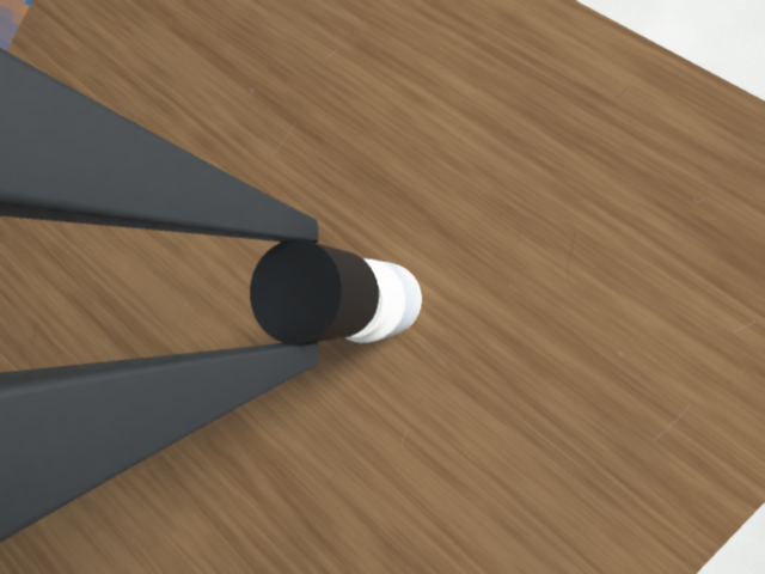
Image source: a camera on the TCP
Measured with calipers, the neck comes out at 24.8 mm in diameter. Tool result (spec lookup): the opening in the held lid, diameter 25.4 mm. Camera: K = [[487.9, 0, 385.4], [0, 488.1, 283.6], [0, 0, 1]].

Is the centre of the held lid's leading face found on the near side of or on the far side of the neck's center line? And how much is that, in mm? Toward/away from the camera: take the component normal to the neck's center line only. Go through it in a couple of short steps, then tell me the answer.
Leading end at (338, 294), neck at (349, 301)
Gap along the axis ≈ 8.5 mm
Pushed straight on, it lands at (348, 294)
Its miss has a component of 0.7 px to the far side
Scale that way ≈ 2.78 px/mm
Offset = 0.7 / 2.78 = 0.3 mm
Answer: 0.3 mm to the far side

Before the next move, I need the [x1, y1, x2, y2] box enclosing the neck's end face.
[317, 266, 382, 336]

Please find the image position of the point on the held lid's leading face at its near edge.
(379, 292)

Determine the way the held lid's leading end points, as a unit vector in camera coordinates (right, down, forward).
[0.34, 0.05, 0.94]
